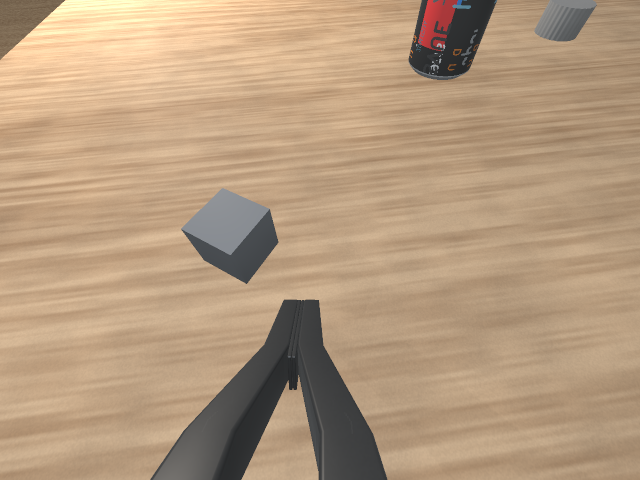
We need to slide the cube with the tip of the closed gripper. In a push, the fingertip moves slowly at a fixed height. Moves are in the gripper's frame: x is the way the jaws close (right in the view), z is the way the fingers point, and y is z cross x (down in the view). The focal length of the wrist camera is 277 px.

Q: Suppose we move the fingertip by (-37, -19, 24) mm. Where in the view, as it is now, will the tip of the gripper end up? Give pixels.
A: (226, 248)

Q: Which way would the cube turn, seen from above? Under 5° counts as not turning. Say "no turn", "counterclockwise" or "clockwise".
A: clockwise
